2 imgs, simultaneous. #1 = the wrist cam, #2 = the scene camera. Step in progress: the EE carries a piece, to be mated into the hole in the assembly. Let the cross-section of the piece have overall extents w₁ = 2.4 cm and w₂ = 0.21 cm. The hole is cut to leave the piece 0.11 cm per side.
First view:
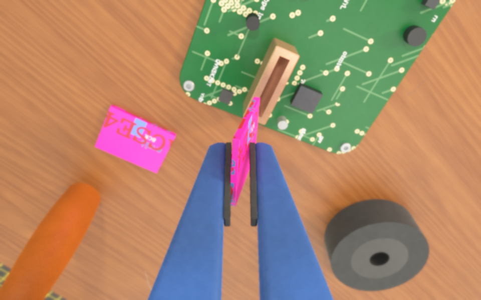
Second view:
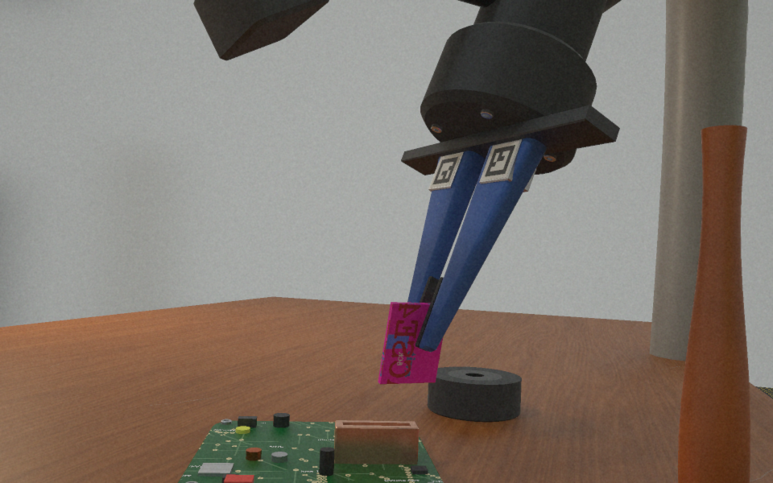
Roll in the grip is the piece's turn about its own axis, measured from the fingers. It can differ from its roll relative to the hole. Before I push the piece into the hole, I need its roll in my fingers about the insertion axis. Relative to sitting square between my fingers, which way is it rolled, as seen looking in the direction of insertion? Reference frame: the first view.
Clockwise
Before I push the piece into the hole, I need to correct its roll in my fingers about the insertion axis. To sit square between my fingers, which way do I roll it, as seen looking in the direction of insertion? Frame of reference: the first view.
Counterclockwise
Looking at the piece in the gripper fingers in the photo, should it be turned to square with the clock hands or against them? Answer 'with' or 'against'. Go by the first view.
against
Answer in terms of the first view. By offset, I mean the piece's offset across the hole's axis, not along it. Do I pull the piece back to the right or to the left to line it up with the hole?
right
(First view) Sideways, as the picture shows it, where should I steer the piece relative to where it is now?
Further right
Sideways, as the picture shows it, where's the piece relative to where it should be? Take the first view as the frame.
Too far left
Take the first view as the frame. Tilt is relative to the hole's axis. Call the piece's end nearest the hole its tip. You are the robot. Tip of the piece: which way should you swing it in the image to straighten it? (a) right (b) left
b
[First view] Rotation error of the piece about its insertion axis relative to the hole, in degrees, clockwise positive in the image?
-19
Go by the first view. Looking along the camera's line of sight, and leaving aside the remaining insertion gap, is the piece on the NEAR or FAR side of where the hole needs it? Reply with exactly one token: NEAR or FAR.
FAR
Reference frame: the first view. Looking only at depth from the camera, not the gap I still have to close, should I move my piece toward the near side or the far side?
Toward the near side.
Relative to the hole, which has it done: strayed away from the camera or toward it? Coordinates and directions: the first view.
away
